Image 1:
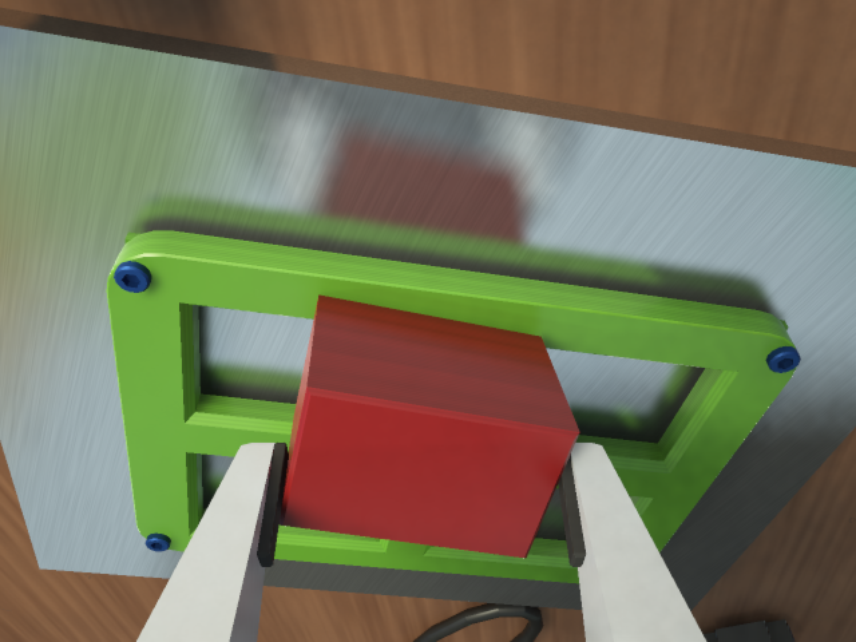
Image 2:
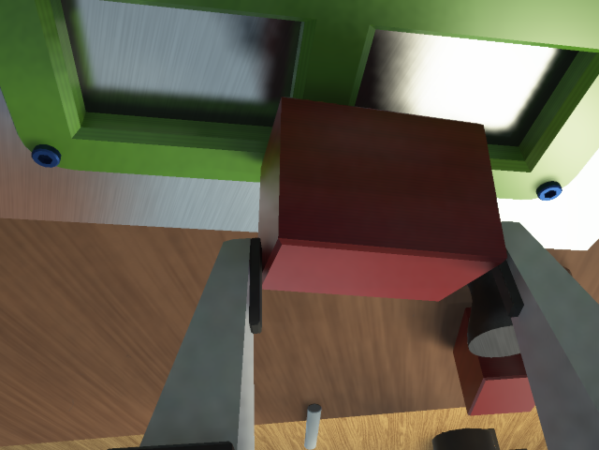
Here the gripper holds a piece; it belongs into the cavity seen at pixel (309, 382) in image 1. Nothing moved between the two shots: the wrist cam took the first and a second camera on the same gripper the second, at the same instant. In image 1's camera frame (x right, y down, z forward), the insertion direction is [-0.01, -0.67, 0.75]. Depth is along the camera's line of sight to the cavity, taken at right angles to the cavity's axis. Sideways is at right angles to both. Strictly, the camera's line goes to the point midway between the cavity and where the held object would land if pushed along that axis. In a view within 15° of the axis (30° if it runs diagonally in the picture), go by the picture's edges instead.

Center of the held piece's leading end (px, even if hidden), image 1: (415, 374)
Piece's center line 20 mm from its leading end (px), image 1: (421, 436)
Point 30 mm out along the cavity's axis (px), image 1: (292, 506)
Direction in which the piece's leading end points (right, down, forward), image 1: [-0.06, -0.47, 0.88]
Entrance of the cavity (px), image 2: (461, 109)
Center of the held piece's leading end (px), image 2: (364, 144)
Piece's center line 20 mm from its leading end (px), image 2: (368, 223)
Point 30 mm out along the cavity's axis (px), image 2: (498, 211)
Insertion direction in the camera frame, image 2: [-0.03, -0.78, 0.63]
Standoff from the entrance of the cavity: 4 mm
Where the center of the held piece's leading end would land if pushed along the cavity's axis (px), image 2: (362, 134)
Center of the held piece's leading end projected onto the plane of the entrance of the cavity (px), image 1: (414, 361)
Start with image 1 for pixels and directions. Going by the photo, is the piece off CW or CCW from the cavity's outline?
It's off 4.0° CW.
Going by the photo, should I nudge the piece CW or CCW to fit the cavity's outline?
Nudge it 4.0° CCW.
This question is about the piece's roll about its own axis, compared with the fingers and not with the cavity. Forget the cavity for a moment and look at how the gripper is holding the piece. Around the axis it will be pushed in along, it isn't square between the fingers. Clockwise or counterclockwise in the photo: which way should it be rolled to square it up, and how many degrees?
counterclockwise, 13.9 degrees
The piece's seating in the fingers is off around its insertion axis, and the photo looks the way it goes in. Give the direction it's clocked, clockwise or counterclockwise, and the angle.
clockwise, 13.9°
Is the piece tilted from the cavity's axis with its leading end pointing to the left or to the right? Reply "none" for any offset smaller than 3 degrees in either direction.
none
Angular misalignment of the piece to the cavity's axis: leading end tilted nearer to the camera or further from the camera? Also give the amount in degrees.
13.8 degrees further
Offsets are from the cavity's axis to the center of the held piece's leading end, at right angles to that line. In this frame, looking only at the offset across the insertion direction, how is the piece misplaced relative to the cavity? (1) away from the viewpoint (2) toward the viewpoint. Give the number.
2
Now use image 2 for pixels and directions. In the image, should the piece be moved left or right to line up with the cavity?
Right
